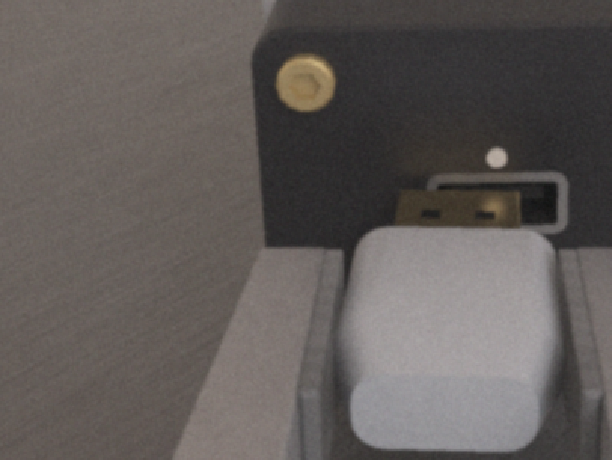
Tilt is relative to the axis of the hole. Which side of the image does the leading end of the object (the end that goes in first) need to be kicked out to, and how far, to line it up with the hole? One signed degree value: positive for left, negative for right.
2°
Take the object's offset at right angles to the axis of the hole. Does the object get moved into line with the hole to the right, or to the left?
right
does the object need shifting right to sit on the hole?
yes
